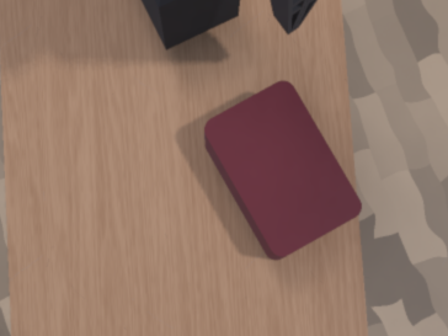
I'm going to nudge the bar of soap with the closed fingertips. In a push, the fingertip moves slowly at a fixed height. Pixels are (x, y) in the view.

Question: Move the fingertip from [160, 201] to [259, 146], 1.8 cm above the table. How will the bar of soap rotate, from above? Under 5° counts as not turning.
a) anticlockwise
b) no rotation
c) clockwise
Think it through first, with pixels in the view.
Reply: In the view, it goes mostly right.
The center of mass is at [279, 173].
The push's line passes above the center of mass.
Pushing right, above the center of mass, turns it clockwise.
Answer: c
